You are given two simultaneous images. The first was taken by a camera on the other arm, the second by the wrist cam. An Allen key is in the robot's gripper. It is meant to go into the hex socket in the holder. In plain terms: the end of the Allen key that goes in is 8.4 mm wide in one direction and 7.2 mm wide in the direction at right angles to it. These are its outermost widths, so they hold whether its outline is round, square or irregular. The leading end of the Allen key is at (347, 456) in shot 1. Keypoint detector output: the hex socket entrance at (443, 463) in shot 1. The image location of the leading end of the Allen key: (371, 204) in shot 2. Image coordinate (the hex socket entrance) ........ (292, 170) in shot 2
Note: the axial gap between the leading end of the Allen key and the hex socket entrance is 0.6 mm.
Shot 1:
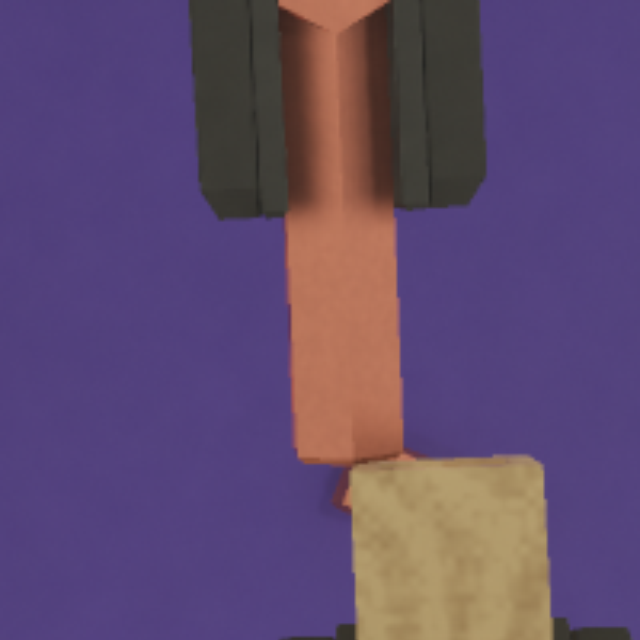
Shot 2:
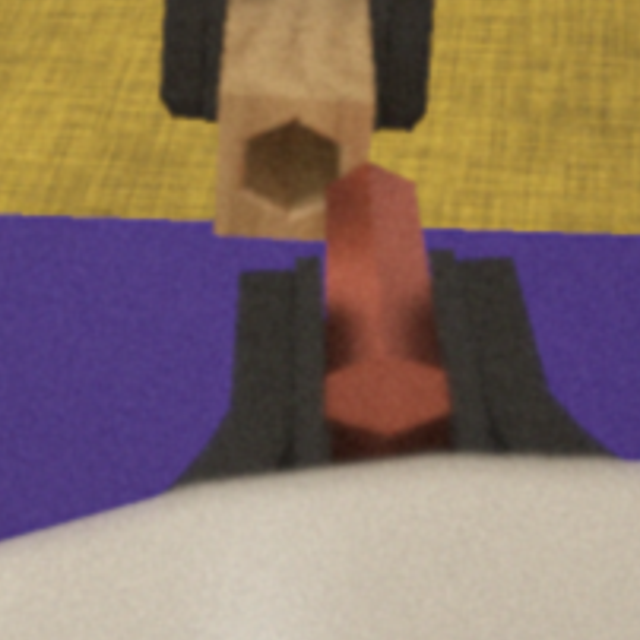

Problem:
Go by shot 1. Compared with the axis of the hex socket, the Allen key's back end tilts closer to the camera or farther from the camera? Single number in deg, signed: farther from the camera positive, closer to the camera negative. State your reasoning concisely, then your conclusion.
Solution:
If it were straight, the Allen key would be seen about 88° from end-on
It's seen about 80° from end-on
Its back end leans 88 - 80 = 8° closer to the camera, so its tip points farther from the camera
Final answer: -8
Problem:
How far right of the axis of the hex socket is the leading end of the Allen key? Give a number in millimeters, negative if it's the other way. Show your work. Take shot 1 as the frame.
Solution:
Tip at (347, 456), hex socket at (443, 463)
Gap along the axis ≈ 0.6 mm
Pushed straight in, it lands at (348, 465)
Its miss has a component of 95.4 px left
Scale that way ≈ 14.72 px/mm
Offset = 95.4 / 14.72 = 6.5 mm
Final answer: -6.5
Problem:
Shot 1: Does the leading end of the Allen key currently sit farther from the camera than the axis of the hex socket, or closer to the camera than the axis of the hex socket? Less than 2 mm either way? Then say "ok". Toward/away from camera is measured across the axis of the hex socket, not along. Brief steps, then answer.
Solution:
Shot 1: tip at (347, 456), hex socket at (443, 463)
Shot 2: tip at (371, 204), hex socket at (292, 170)
Let g be the gap along the axis, d the offset away from shot 1's camera, and s the offset to the right in shot 1
s ≈ -6.5 mm
In shot 1 it looks 0.7 mm out along the axis: 1.0 g + 0.05 d = 0.7
In shot 2 it looks 2.6 mm out along the axis: 0.55 g + 0.84 d - 0.02 s = 2.6
Solving: g = 0.6 mm, d = 2.6 mm
Final answer: farther
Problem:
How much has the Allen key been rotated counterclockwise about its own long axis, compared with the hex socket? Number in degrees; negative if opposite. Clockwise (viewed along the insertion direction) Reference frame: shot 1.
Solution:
7
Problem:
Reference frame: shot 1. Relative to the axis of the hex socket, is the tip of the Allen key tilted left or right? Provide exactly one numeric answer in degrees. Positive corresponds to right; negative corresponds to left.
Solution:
0
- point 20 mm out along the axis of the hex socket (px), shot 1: (428, 167)
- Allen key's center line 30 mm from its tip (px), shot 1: (329, 18)
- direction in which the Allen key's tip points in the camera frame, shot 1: [0.04, 1.00, 0.06]
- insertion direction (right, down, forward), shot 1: [0.04, 1.00, -0.06]
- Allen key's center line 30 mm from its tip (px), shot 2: (387, 425)
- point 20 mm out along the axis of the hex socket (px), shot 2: (289, 330)
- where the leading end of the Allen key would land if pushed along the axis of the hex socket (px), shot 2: (370, 200)
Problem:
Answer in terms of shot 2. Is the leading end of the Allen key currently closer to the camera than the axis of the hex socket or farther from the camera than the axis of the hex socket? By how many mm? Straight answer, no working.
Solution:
farther, 3.0 mm
